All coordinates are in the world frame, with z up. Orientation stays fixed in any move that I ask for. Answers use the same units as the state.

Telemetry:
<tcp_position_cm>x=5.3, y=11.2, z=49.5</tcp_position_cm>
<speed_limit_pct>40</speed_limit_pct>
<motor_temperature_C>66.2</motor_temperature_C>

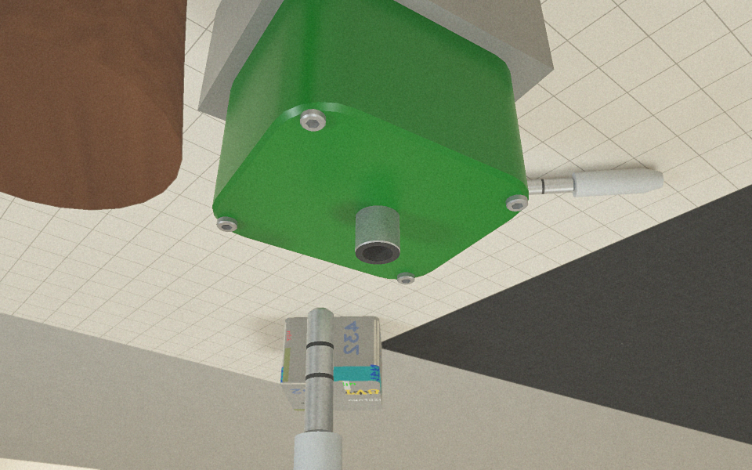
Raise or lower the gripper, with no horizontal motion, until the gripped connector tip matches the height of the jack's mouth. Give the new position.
x=5.3, y=11.2, z=48.7
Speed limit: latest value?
40%
